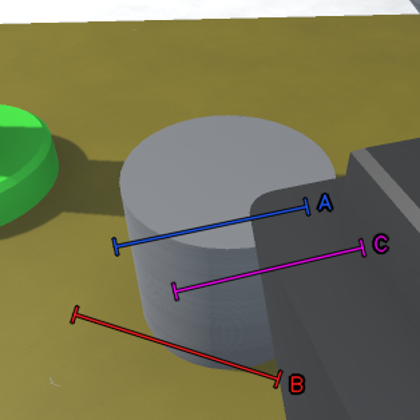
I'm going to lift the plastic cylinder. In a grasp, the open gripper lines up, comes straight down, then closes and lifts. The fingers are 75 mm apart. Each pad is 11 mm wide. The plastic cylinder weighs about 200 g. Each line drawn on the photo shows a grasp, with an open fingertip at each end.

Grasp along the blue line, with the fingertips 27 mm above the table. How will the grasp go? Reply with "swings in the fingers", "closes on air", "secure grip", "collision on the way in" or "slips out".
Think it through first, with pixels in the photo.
Open fingertips: [115, 246] and [306, 206]
Way in: clear.
The fingers overlap it by 33 mm from their tips.
Width at the pads: 65 mm
Once gripped, the pads press on it about 10° from head-on.
Weight: about 200 g
Center of mass: [227, 238], 11 mm horizontally from the middle of where it's gripped
The pads can hold that.
Answer: secure grip
